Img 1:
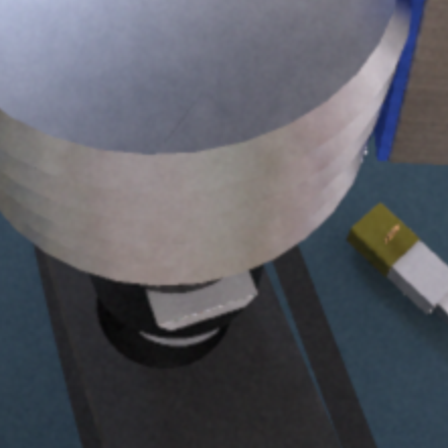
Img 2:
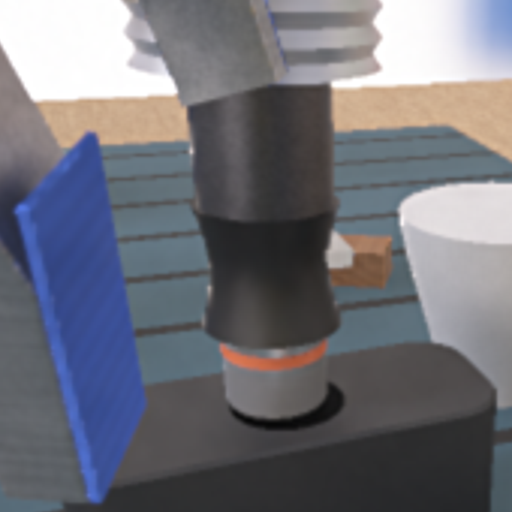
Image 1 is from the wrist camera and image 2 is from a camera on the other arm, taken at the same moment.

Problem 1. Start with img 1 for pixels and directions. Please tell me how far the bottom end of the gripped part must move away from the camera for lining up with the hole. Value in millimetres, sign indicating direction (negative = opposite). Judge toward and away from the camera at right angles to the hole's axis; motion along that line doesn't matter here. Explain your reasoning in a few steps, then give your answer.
Img 1: tip at [177, 289], hole at [164, 302]
Img 2: tip at [277, 394], hole at [288, 401]
Let g be the gap along the axis, d the offset away from img 1's camera, and s the offset to the right in img 1
s ≈ 2.7 mm
In img 1 it looks 2.2 mm out along the axis: 0.33 g + 0.94 d - 0.02 s = 2.2
In img 2 it looks 1.7 mm out along the axis: 0.87 g + 0.48 s = 1.7
Solving: g = 0.5 mm, d = 2.2 mm
So: -2.2

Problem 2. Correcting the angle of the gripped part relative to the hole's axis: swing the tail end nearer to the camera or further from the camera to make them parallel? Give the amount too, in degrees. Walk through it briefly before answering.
Tip at [177, 289]
50 mm back along its center line: [170, 162]
If it were straight, that would be at [165, 154]
The difference has a component of 8.3 px nearer to the camera
At about 6.75 px/mm, that's 8.3 / 6.75 = 1.2 mm
Its tail end leans asin(1.2 / 50) = 1° that way, so its tip points further from the camera
So: 1° further
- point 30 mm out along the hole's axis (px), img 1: [155, 236]
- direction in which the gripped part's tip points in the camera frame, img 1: [-0.08, 0.57, 0.81]
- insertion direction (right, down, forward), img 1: [-0.06, 0.59, 0.80]
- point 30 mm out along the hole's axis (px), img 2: [277, 271]
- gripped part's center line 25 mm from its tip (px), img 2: [271, 288]
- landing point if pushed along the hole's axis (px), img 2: [277, 396]
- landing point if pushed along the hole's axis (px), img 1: [177, 290]

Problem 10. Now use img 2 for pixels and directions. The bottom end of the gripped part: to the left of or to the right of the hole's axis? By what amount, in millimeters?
2.2 mm left

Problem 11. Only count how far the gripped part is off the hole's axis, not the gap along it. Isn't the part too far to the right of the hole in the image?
No
